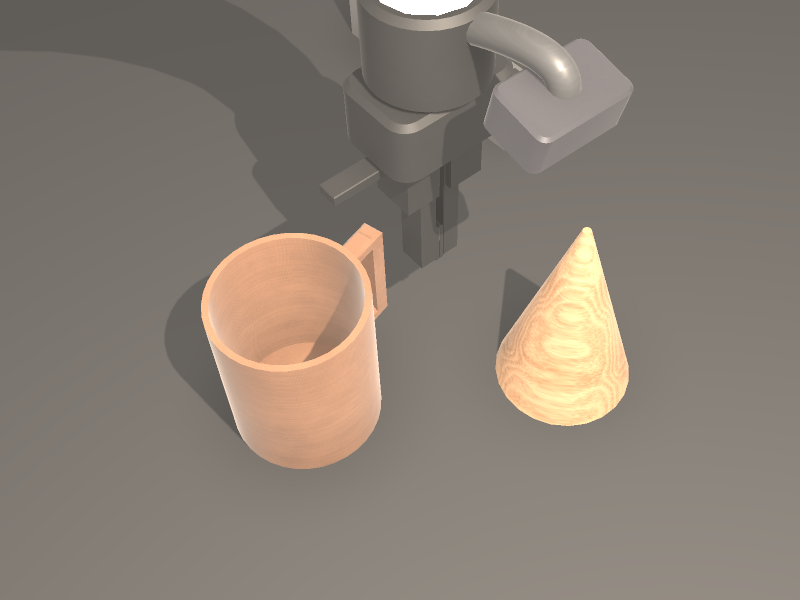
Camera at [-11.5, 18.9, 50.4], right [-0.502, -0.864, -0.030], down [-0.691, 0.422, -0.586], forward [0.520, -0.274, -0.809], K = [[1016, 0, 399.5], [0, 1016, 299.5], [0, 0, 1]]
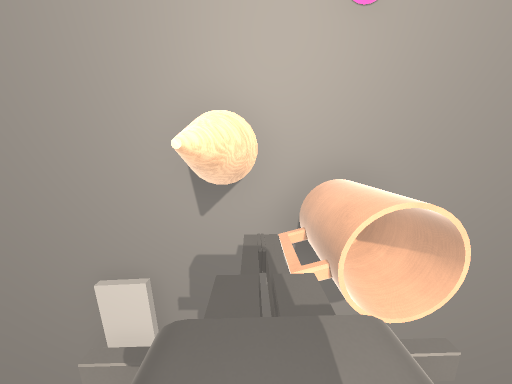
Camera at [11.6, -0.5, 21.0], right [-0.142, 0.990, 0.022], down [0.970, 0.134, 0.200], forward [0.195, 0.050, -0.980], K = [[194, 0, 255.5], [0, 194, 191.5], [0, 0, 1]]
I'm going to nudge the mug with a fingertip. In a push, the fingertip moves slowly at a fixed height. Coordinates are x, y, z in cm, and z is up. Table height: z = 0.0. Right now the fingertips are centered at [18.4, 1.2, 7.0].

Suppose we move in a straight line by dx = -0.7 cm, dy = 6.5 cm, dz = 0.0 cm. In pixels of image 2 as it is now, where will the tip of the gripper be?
[342, 245]

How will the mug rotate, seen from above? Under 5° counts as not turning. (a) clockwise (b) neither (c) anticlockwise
b

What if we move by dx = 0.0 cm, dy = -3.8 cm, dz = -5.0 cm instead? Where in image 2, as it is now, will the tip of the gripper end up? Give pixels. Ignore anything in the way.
[221, 216]

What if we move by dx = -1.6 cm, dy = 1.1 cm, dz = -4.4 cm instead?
[271, 209]

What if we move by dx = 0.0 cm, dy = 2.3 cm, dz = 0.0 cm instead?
[289, 246]

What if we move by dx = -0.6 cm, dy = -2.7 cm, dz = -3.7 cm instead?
[231, 216]

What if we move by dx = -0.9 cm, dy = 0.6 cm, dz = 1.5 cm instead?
[271, 241]

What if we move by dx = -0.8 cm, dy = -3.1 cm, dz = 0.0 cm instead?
[221, 228]

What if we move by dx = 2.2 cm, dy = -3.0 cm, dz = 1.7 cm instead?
[214, 277]

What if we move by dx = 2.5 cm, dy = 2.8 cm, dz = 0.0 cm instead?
[290, 276]
